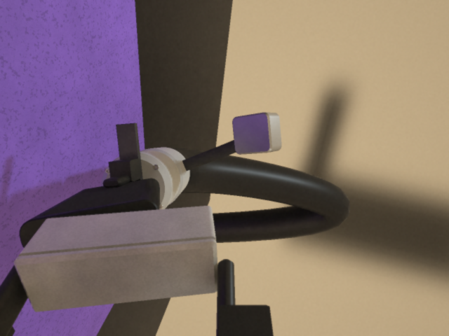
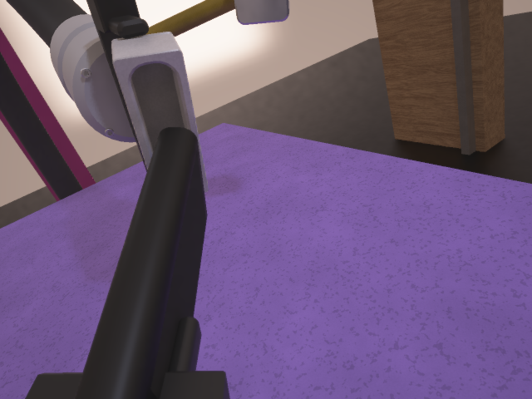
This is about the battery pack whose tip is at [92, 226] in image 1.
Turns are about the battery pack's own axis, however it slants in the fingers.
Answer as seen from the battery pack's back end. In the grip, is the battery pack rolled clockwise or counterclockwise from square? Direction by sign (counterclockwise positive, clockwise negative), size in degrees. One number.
-4

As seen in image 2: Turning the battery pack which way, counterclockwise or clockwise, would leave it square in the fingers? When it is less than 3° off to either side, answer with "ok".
counterclockwise

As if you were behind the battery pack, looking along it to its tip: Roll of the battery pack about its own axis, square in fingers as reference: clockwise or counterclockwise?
clockwise
